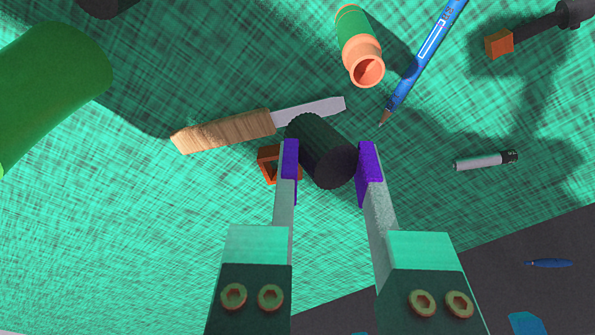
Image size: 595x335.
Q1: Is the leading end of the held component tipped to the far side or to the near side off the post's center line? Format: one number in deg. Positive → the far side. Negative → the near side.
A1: 1

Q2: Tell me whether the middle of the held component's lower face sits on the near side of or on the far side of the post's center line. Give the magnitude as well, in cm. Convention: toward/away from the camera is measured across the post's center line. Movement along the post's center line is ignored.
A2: Far side, 2.13 cm

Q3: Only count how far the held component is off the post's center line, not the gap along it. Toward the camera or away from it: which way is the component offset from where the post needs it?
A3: Away

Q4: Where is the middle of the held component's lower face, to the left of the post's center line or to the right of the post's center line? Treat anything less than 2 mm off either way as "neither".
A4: Left

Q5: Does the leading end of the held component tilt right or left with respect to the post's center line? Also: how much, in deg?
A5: Left, 27°

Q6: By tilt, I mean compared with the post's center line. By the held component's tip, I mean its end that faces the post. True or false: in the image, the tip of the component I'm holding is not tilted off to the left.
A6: False
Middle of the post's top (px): (367, 72)
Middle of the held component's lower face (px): (304, 133)
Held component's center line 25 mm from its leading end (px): (332, 162)
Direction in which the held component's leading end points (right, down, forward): [-0.42, -0.54, 0.73]
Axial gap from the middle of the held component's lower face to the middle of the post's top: 0.51 cm
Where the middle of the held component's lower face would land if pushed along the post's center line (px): (304, 126)
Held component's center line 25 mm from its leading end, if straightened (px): (303, 172)
